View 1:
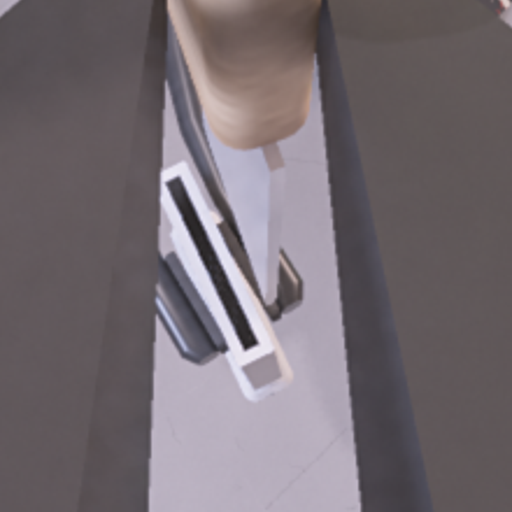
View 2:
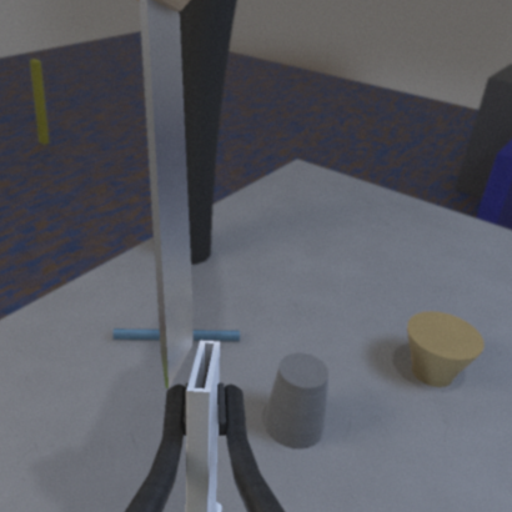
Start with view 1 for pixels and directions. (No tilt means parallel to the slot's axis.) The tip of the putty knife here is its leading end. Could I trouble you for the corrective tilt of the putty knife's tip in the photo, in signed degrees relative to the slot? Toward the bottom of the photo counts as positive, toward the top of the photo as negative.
-2°
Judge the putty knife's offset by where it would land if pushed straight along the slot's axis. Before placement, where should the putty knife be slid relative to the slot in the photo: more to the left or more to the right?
It should be slid more to the left.
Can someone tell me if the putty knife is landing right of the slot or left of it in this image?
It's landing right of it.
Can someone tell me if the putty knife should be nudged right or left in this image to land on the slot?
It should be nudged left.
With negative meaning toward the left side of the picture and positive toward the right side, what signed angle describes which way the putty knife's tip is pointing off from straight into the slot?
-2°
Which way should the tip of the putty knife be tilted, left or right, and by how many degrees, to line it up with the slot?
Right, 2 degrees
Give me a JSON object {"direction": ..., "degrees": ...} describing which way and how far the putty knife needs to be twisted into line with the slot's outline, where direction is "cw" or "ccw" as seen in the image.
{"direction": "ccw", "degrees": 6}
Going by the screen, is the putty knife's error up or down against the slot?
The error is up on the screen.
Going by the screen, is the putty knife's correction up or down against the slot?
The correction is down on the screen.
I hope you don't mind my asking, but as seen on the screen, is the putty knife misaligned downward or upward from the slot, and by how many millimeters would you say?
Upward, 5 mm
